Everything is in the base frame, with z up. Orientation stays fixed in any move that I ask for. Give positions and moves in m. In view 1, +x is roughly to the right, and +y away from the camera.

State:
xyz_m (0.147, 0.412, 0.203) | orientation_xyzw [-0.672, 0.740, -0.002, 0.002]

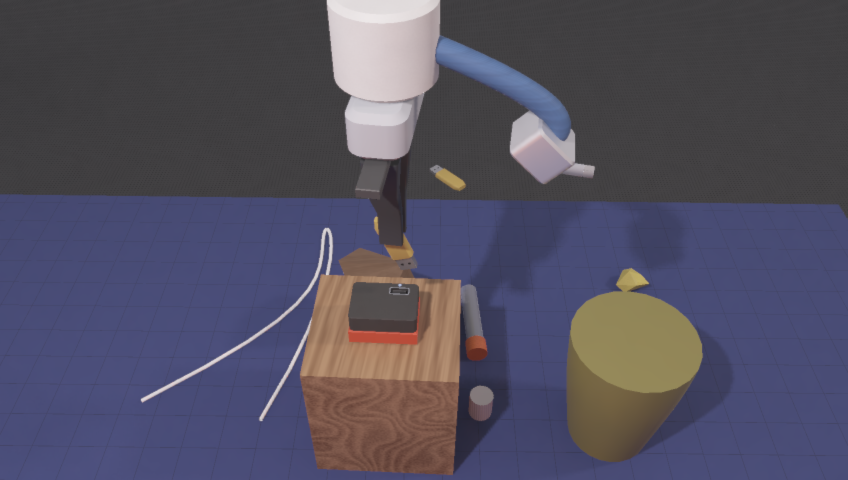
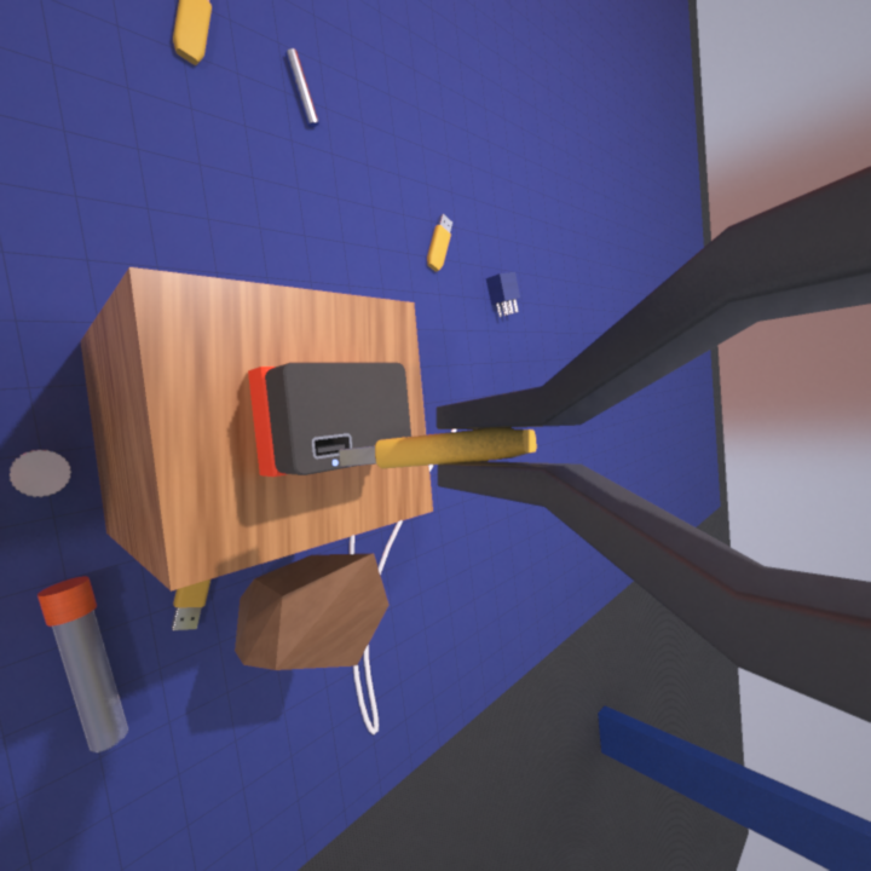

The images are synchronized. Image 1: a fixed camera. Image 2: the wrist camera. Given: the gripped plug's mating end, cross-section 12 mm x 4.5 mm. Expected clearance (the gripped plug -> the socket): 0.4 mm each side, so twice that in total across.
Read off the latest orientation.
[-0.672, 0.740, -0.002, 0.002]

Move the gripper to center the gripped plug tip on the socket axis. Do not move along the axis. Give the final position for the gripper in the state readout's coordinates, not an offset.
(0.140, 0.410, 0.203)
